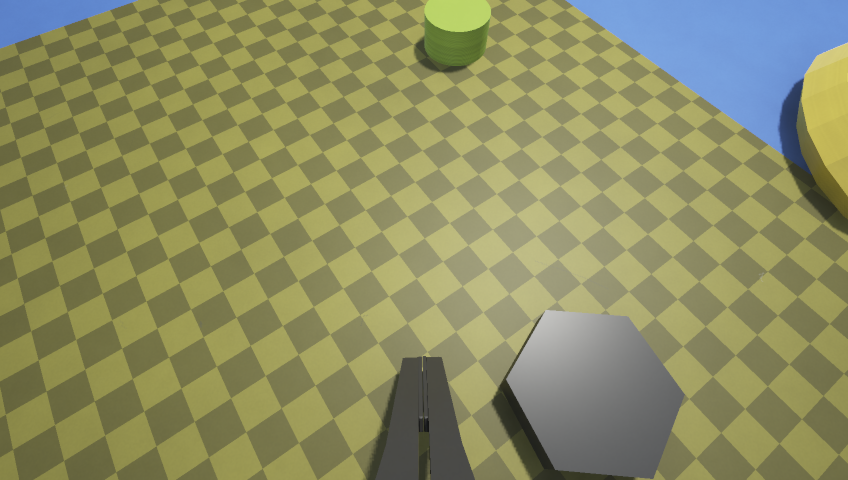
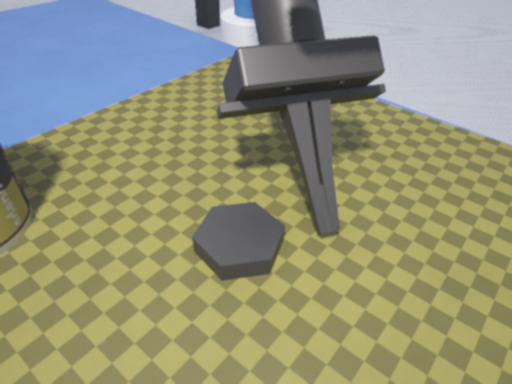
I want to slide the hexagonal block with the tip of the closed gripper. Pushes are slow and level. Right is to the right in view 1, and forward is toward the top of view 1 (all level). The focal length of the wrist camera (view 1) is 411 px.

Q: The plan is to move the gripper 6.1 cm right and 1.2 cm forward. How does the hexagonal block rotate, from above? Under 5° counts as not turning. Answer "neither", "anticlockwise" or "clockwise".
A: clockwise
